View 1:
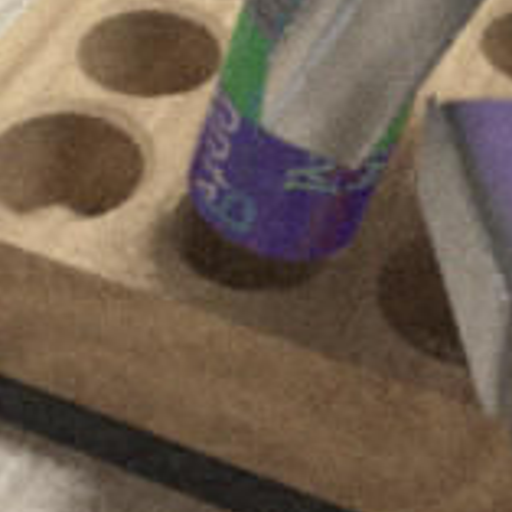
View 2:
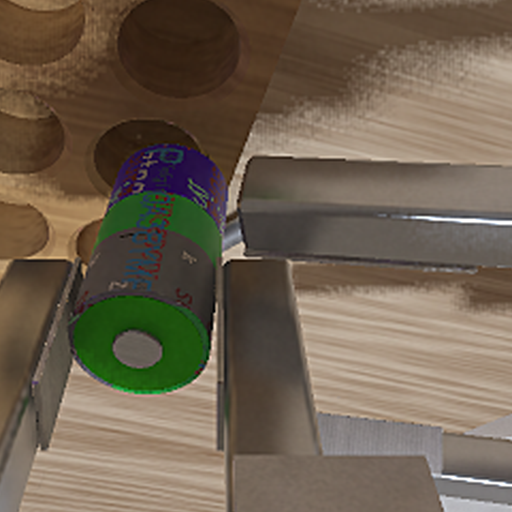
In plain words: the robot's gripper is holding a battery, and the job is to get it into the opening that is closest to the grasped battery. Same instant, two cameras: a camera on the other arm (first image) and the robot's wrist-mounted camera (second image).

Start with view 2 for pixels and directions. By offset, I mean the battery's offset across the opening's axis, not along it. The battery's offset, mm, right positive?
6.1 mm
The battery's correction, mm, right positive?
-6.1 mm
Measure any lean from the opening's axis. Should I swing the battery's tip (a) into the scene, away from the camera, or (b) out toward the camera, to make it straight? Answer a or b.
b
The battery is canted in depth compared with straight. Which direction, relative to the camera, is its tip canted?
Away from the camera
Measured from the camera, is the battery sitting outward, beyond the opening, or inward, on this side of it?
Inward
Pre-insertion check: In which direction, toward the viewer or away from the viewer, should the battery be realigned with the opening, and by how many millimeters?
Away from the viewer, 3.0 mm
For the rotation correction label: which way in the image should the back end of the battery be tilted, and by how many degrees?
Right, 5.4°
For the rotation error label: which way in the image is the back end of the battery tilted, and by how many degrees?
Left, 5.4°
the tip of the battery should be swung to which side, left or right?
left
